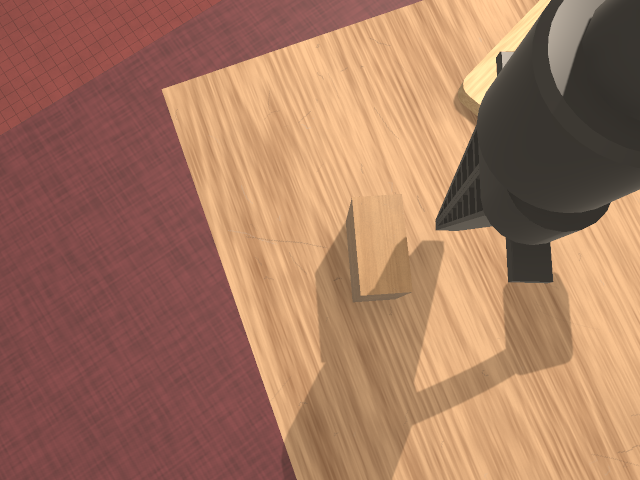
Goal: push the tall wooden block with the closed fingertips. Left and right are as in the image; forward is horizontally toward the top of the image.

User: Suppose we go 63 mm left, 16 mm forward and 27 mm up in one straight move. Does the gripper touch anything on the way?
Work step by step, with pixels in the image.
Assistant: Path of the gripper's tip: [446, 225] to [361, 192]
Height above the table: 18 mm to 45 mm
After 31 mm, a finger hits the tall wooden block at [403, 211].
Answer: Yes.
